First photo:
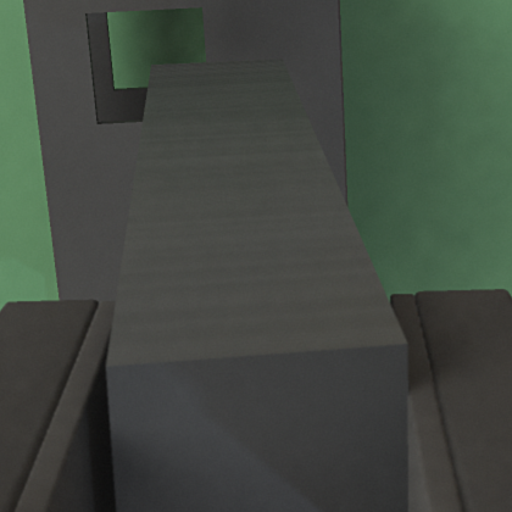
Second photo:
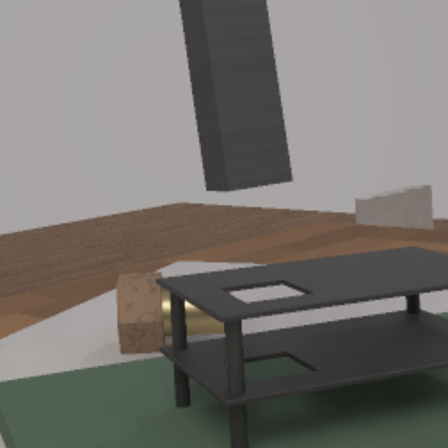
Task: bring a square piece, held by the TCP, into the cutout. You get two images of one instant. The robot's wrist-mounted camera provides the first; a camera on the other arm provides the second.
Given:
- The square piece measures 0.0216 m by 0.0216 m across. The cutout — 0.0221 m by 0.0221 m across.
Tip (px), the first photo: [220, 125]
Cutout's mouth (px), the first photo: [148, 66]
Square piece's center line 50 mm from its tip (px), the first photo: [232, 224]
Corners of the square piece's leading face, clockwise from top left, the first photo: [151, 64], [282, 58], [286, 183], [158, 190]
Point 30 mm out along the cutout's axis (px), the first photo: [129, 113]
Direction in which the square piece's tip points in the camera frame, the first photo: [-0.11, -0.21, 0.97]
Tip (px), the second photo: [248, 186]
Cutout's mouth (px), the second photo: [265, 290]
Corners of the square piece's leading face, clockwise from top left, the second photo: [206, 191], [266, 181], [293, 181], [229, 191]
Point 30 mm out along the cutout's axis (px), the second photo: [260, 192]
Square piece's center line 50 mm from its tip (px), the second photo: [226, 32]
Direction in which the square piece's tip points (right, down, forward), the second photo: [0.14, 0.99, -0.04]
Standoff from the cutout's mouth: 30.4 mm
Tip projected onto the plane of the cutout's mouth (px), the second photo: [253, 280]
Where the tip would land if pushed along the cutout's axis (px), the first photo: [227, 75]
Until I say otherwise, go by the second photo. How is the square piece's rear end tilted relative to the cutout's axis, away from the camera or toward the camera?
Away
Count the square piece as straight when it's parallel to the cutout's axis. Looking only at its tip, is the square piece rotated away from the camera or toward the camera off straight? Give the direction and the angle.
Toward the camera, 3°
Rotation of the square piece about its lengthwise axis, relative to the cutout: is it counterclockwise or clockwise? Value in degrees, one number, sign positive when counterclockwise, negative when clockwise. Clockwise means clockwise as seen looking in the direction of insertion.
-1
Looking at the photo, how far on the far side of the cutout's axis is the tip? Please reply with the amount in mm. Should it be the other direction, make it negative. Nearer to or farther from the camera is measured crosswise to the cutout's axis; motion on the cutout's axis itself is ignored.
14.8
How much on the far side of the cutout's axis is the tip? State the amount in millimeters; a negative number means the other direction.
14.8
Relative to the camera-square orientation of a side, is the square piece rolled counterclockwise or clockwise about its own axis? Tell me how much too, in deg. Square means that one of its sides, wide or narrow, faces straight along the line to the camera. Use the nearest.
Counterclockwise, 21°
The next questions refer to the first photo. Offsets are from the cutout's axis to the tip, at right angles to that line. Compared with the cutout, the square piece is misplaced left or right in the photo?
Right
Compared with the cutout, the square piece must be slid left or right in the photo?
Left
